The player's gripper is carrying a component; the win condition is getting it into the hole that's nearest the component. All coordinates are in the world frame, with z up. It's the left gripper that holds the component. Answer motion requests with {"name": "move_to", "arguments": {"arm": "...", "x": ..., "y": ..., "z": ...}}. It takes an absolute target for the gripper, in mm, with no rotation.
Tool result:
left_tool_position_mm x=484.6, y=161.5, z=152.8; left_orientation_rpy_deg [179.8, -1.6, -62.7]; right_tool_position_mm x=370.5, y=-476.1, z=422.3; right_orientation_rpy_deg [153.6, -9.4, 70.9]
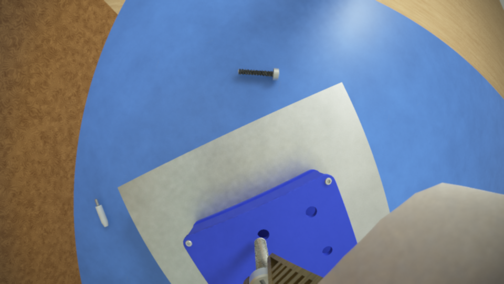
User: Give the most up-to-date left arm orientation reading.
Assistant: [179.8, -1.6, -62.7]
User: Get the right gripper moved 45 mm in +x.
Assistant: {"name": "move_to", "arguments": {"arm": "right", "x": 415.5, "y": -476.1, "z": 422.3}}
